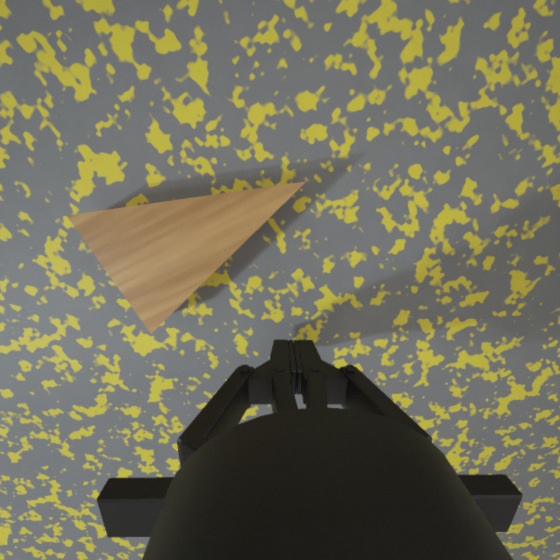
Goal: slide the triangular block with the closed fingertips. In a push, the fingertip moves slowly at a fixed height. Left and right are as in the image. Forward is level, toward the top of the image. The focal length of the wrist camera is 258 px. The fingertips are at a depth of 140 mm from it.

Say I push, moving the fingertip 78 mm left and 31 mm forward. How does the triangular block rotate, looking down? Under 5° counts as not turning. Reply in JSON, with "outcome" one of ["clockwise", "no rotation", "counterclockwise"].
{"outcome": "clockwise"}
